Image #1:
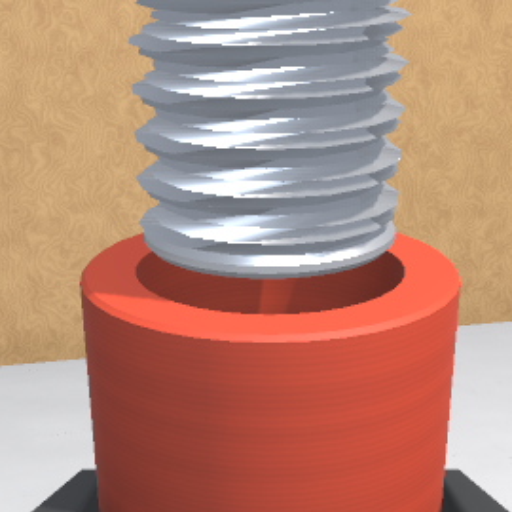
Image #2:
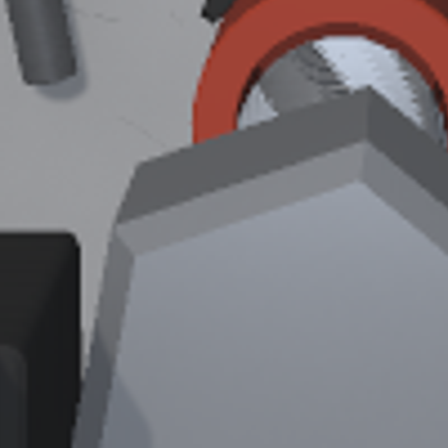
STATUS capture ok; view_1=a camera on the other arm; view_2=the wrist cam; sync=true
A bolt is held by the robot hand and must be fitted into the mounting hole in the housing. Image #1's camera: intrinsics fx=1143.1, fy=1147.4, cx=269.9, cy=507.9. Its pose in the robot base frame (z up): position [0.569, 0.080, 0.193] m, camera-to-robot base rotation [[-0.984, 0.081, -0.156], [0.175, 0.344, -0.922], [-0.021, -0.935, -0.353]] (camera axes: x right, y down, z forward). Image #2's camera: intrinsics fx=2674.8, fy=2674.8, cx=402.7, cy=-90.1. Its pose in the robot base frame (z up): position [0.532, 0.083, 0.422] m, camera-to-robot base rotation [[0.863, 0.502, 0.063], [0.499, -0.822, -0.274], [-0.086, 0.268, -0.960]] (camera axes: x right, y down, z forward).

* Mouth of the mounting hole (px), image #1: [270, 267]
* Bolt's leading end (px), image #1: [269, 241]
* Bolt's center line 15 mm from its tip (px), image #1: [268, 30]
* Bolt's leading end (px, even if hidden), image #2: [342, 133]
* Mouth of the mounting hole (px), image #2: [342, 128]
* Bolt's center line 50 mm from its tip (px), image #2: [328, 278]
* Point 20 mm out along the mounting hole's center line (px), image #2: [337, 176]
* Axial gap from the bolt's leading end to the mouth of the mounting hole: 2.1 mm
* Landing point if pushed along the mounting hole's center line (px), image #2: [342, 128]
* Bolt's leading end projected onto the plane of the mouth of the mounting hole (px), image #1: [269, 267]
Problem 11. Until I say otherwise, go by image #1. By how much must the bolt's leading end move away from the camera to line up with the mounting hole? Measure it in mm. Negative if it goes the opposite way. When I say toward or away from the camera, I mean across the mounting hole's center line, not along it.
0.0
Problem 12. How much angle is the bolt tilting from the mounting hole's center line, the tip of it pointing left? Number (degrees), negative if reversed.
-0.2
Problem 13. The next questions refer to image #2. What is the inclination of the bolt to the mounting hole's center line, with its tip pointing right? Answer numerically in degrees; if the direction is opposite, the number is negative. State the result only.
0.0
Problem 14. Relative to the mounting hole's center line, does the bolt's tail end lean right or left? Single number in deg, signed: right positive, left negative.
0.0
